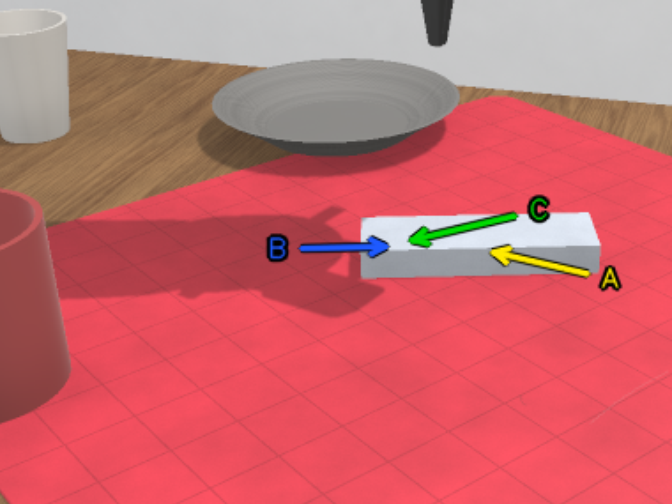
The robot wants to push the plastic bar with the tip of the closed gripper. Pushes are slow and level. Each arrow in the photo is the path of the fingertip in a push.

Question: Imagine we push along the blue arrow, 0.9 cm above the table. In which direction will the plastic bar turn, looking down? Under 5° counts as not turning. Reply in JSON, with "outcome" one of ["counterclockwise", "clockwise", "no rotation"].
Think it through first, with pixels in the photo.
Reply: The push goes from (302, 248) to (385, 246).
In the photo, it goes mostly right.
The center of mass is at (477, 244).
The push's line passes through the center of mass.
Pushing right, through the center of mass, slides it with almost no turn.
Answer: {"outcome": "no rotation"}
